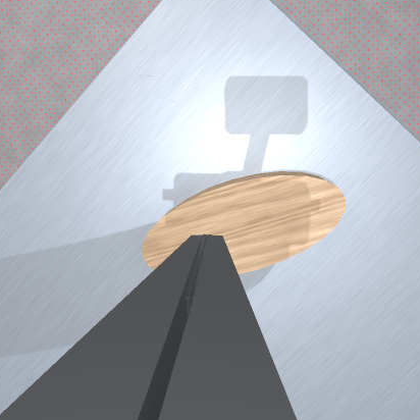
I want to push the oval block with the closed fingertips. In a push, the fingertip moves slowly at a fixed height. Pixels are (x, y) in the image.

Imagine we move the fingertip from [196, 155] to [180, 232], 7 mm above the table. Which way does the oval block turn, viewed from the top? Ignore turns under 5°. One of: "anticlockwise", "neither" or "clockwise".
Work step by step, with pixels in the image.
In the image, it goes mostly down.
The center of mass is at [242, 223].
The push's line passes left of the center of mass.
Pushing down, left of the center of mass, turns it counterclockwise.
Answer: anticlockwise
